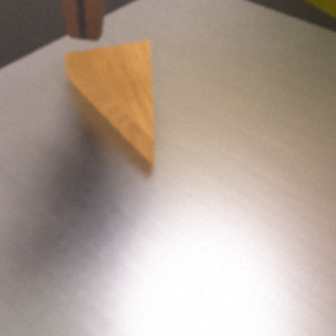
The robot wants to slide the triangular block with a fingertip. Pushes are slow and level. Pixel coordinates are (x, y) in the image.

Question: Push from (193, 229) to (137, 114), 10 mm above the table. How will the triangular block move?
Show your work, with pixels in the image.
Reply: In the image, it goes mostly up.
The center of mass is at (121, 85).
The push's line passes through the center of mass.
Pushing up, through the center of mass, slides it with almost no turn.
Answer: It slides along with almost no turn.
